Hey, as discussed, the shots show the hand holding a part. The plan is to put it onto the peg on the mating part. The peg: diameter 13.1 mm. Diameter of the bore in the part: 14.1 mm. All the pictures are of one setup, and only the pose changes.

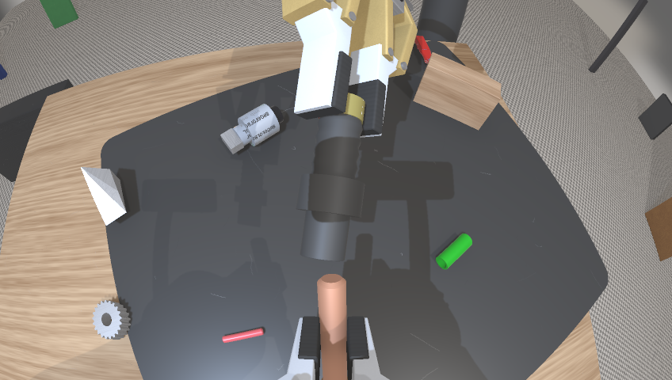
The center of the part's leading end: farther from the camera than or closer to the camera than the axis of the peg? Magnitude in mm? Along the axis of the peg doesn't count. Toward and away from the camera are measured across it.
Closer, 3.2 mm

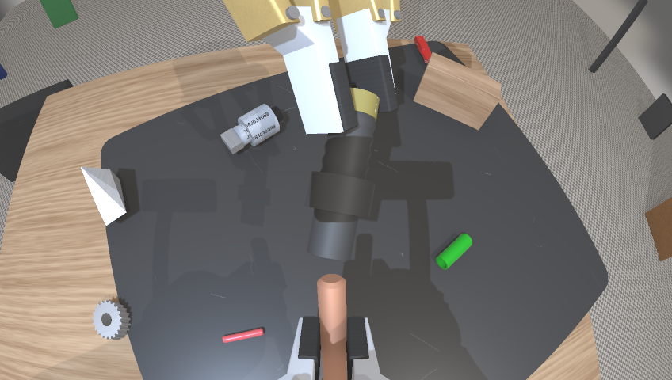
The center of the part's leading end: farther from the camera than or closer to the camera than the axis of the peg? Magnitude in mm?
Closer, 2.7 mm
